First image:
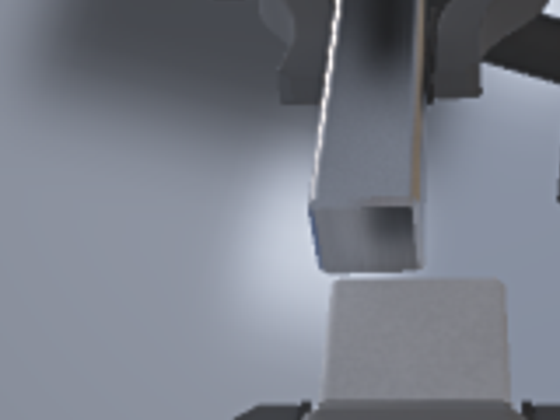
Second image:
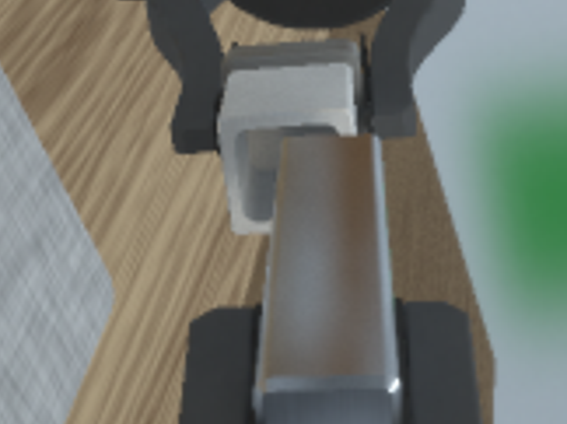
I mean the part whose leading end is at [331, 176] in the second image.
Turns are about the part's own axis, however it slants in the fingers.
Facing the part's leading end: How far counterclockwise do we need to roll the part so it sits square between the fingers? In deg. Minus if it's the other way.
0.0

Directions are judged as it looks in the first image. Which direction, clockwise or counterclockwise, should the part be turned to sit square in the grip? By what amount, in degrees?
0.0°

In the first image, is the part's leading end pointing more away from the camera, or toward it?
Toward

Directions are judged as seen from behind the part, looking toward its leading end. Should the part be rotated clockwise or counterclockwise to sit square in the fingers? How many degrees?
0.0°
